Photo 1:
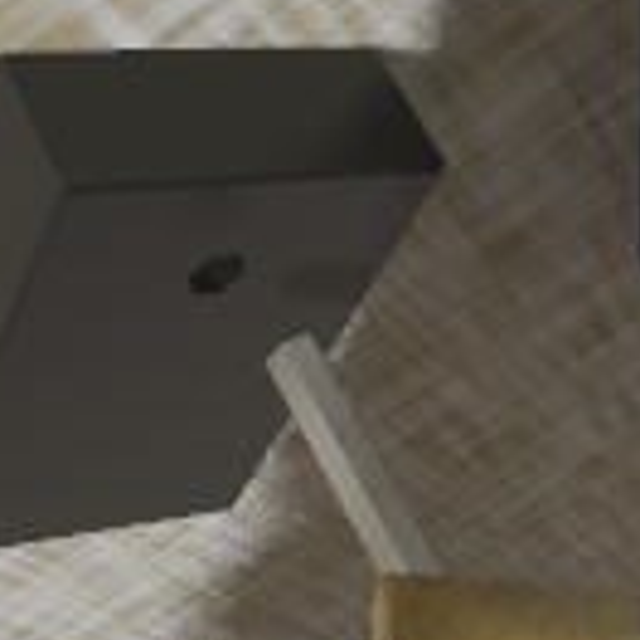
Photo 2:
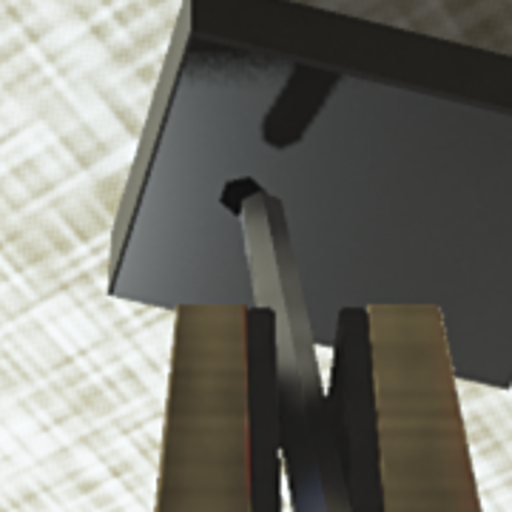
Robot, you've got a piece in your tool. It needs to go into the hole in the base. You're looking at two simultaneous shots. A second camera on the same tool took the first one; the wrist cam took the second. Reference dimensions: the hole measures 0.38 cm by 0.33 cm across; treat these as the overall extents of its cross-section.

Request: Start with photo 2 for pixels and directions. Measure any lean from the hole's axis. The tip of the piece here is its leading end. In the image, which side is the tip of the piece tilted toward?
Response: Left

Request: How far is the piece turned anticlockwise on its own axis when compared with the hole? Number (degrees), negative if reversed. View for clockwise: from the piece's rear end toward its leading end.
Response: 16

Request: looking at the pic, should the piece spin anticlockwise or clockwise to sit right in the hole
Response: clockwise

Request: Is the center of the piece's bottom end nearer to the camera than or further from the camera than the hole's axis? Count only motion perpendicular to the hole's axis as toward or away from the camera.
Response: Nearer

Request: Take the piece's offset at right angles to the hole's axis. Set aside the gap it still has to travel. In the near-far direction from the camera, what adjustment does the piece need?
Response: Move it farther from the camera.

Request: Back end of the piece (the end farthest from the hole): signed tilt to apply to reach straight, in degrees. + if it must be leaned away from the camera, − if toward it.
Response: 2°

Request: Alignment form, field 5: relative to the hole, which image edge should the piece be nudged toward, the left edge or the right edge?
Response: Left edge

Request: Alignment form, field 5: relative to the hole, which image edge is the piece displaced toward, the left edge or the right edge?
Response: Right edge

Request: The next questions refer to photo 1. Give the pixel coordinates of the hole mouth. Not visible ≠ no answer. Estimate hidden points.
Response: (217, 274)

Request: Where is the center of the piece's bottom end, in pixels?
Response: (290, 349)

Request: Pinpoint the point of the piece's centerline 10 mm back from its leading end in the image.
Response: (371, 496)

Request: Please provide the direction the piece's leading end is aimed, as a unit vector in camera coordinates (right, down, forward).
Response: [-0.42, -0.80, 0.43]

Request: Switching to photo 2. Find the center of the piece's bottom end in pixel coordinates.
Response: (260, 209)

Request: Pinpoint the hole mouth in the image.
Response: (242, 196)

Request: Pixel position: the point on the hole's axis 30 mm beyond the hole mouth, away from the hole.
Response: (258, 455)

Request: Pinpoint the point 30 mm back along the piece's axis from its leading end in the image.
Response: (313, 474)

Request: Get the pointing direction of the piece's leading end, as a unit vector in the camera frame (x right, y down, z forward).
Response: [0.02, -0.46, 0.89]

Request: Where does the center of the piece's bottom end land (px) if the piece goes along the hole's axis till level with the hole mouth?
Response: (258, 171)

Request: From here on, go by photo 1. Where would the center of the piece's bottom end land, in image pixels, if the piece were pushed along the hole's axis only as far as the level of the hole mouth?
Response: (250, 276)
